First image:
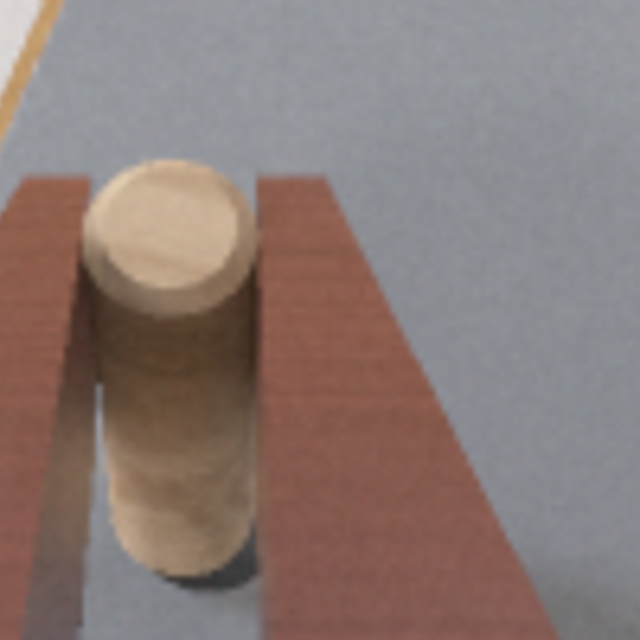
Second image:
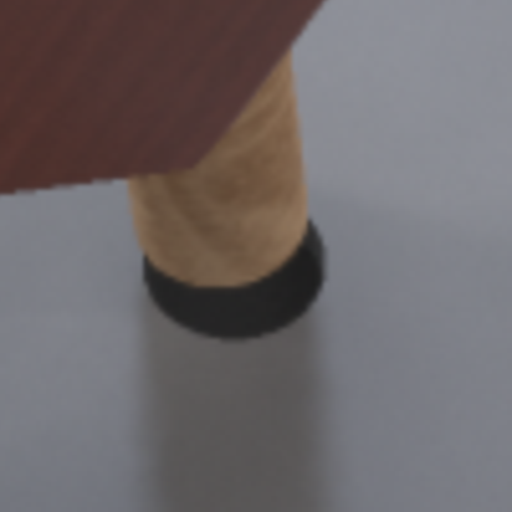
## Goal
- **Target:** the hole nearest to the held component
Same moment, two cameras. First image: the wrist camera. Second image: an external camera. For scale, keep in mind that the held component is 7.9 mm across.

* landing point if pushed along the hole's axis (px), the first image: (183,523)
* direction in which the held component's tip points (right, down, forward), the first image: [0.02, 0.58, 0.82]
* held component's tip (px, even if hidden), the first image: (183,513)
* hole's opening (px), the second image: (234,263)
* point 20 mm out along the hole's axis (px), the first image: (206,342)
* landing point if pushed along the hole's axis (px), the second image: (222,240)
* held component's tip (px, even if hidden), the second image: (222,225)
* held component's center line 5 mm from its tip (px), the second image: (213,163)
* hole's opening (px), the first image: (208,522)

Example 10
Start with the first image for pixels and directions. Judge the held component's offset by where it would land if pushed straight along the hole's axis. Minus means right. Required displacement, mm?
-1.4 mm
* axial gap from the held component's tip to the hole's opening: 1.2 mm
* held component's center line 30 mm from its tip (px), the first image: (171,258)

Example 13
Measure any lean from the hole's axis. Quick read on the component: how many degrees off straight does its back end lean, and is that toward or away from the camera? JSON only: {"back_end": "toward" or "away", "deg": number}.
{"back_end": "toward", "deg": 4}
